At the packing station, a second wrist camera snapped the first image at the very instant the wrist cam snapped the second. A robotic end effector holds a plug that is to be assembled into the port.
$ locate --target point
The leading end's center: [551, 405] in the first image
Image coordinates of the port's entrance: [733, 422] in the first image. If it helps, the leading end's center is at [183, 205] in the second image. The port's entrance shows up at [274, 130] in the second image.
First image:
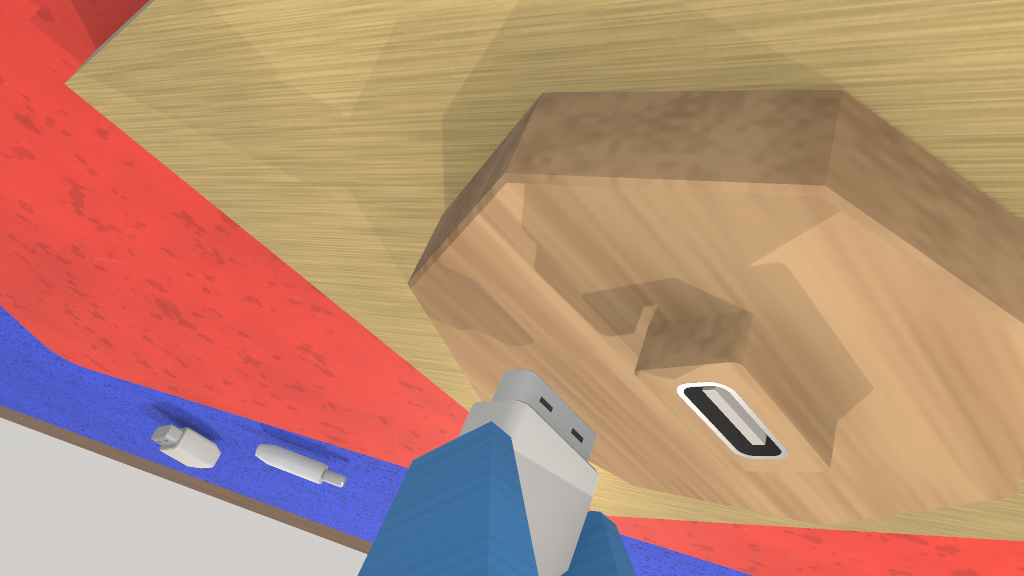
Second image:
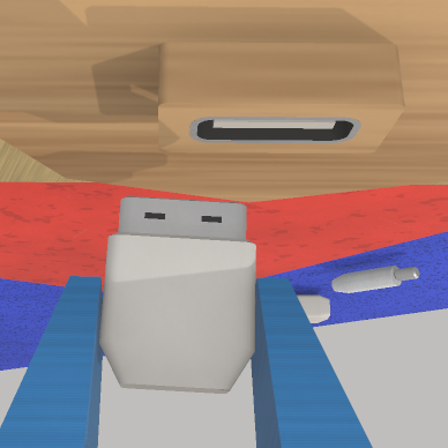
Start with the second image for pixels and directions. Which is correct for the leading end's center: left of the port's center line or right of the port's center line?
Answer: left
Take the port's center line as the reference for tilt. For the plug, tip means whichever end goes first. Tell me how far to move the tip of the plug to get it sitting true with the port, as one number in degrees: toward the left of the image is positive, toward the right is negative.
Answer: 3°
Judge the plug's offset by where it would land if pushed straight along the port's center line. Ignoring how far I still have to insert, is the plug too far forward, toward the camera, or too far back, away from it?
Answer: It's too far back.
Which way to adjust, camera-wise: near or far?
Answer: Near.
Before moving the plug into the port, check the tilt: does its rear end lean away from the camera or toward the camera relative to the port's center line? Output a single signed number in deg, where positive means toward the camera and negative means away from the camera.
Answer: 1
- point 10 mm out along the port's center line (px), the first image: [721, 477]
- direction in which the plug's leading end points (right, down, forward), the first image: [0.36, -0.76, 0.54]
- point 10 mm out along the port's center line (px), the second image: [277, 196]
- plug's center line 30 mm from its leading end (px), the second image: [174, 383]
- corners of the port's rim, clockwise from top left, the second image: [198, 119], [356, 120], [345, 140], [196, 139]
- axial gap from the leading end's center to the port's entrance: 0.29 cm
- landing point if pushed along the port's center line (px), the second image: [183, 189]
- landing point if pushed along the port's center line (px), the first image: [556, 391]
